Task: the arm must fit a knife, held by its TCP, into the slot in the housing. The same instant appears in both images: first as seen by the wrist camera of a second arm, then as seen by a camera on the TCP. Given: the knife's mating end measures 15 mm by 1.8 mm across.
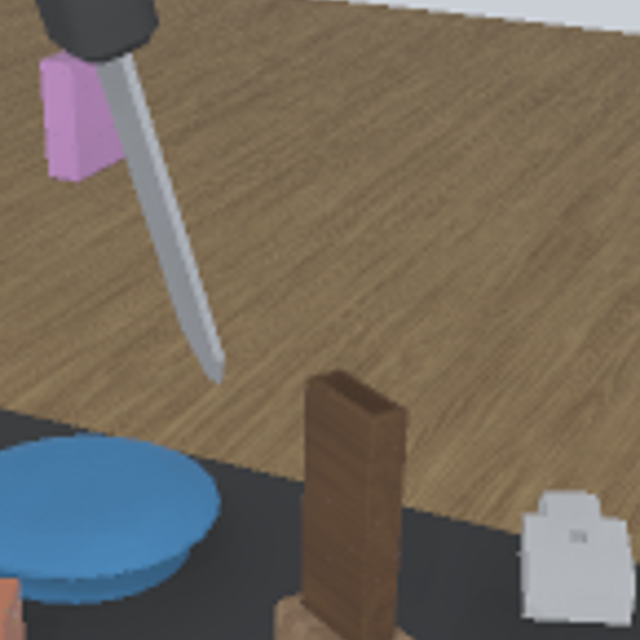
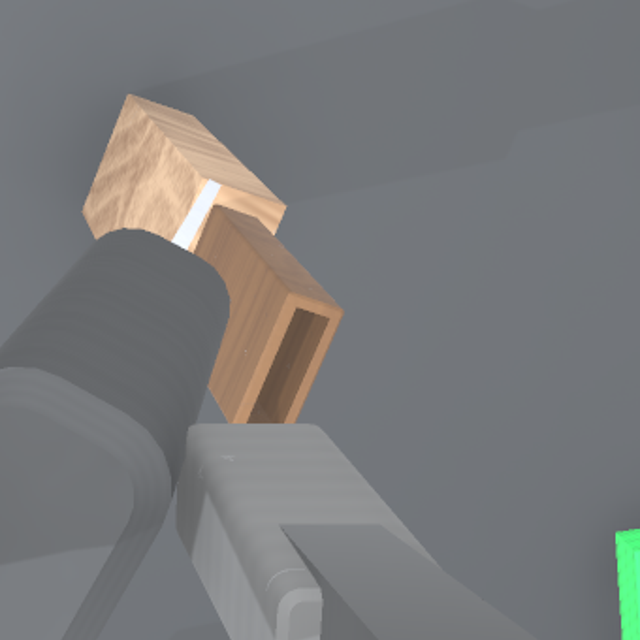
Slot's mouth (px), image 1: (356, 393)
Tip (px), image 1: (213, 378)
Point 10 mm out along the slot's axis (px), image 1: (358, 343)
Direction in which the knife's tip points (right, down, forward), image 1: [0.24, 0.70, 0.67]
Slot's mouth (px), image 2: (287, 371)
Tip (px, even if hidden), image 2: (193, 222)
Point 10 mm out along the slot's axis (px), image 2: (306, 396)
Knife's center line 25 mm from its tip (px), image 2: (174, 255)
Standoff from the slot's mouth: 0.0019 m
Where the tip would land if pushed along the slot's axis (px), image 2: (190, 218)
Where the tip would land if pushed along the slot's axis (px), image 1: (213, 387)
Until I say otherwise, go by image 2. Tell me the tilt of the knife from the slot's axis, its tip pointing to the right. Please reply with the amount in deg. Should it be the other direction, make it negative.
16.2
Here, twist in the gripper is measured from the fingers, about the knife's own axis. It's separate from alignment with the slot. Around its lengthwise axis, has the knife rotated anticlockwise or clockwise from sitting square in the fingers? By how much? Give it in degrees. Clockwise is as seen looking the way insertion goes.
Clockwise, 25.8°
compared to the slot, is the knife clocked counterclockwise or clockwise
clockwise
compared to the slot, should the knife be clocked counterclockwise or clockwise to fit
counterclockwise
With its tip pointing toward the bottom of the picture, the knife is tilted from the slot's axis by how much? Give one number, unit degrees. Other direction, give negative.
4.8
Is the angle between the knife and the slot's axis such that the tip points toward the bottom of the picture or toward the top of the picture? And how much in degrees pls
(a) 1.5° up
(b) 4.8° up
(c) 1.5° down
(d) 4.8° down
d
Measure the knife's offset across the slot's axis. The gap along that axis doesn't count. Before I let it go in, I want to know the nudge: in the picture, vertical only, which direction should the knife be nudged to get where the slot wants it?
Down
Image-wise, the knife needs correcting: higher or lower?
Lower
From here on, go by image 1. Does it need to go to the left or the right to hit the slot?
right
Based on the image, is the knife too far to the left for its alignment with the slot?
Yes
